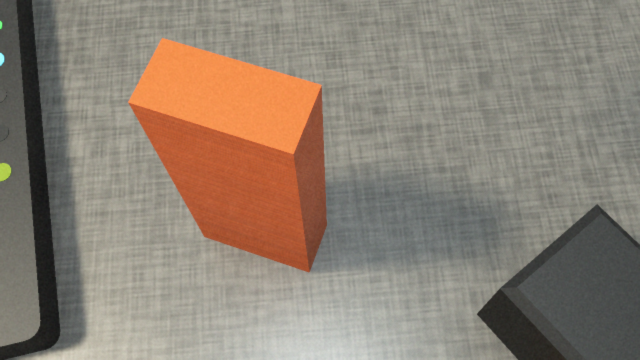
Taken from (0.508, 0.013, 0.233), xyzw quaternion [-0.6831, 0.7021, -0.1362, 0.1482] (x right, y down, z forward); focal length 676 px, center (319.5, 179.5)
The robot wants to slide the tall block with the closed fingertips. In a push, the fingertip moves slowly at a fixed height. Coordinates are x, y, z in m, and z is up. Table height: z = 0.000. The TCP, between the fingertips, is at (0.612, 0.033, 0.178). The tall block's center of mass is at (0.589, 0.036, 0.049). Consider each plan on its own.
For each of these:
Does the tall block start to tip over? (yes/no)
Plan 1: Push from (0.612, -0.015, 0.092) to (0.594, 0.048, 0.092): yes
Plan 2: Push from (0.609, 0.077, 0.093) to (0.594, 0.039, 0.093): yes
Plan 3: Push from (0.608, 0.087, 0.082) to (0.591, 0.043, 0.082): yes
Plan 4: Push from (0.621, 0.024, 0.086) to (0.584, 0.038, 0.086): yes
